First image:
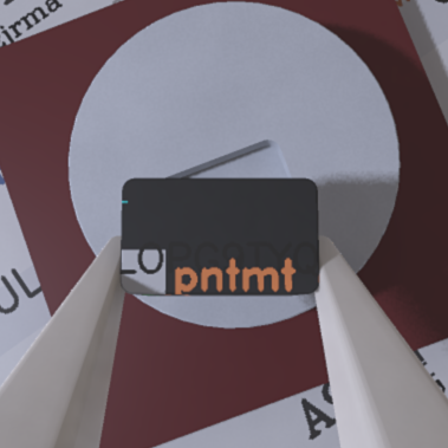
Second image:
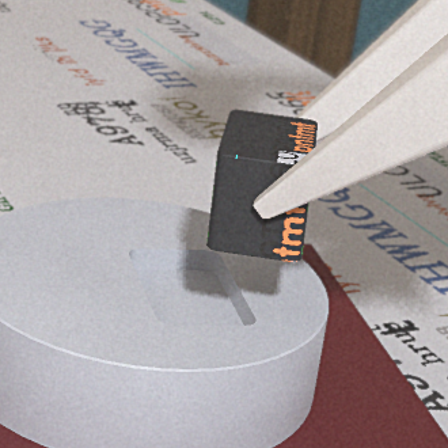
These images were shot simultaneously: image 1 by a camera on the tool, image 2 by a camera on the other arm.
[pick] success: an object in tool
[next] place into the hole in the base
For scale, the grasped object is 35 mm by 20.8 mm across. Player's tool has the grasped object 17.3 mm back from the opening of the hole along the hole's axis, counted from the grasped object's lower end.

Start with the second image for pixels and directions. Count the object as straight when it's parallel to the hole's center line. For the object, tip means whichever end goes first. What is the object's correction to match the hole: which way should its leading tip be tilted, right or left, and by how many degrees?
Left, 2 degrees
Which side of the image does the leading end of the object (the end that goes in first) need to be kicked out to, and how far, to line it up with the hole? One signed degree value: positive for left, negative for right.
2°
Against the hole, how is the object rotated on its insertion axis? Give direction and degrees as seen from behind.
Clockwise 20°
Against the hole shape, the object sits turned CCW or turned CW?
CW
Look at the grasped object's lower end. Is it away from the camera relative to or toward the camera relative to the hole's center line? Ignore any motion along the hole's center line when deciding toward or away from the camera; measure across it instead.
Toward
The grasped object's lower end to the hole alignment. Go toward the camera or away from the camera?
Away
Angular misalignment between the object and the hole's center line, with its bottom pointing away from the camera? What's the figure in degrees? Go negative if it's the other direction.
-2
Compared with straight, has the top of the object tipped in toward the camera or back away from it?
It has tipped 2 degrees back away from the camera.
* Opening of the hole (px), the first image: [223, 202]
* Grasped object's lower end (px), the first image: [219, 249]
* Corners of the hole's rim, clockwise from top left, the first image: [141, 186], [275, 135], [307, 218], [171, 269]
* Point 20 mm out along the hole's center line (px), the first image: [221, 186]
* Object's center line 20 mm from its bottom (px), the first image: [219, 236]
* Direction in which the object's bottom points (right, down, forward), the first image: [0.00, 0.10, 1.00]
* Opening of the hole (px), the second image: [190, 285]
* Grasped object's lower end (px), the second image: [258, 227]
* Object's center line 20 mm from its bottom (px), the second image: [268, 144]
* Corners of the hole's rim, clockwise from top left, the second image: [126, 248], [217, 250], [259, 325], [158, 324]
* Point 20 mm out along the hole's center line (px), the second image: [201, 206]
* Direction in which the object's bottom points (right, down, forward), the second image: [-0.10, 0.97, 0.23]
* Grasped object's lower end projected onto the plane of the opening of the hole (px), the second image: [247, 296]
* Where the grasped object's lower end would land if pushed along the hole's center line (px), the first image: [222, 254]
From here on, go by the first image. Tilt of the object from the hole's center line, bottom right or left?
Left
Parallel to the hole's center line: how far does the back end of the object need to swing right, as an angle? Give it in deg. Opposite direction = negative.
-2
